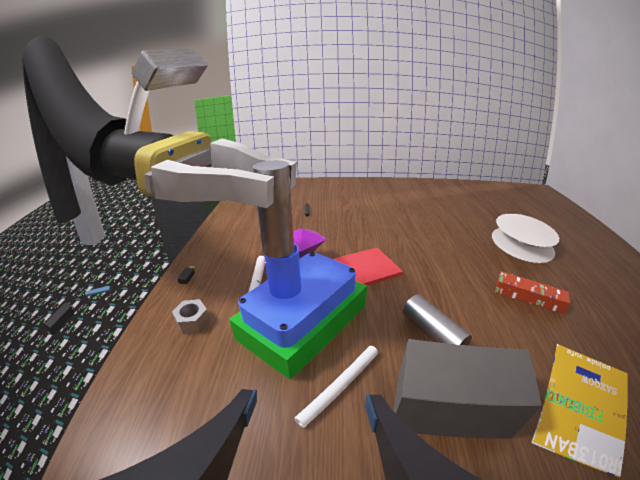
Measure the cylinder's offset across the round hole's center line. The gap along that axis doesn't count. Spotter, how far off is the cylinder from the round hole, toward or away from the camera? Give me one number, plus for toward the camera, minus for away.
+4 mm
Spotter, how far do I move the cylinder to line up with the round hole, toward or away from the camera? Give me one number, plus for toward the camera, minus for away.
-4 mm
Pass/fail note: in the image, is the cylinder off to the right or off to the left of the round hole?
Off to the left
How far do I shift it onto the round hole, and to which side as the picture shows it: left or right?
2 mm to the right
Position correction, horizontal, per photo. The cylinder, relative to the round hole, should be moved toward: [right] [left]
Right
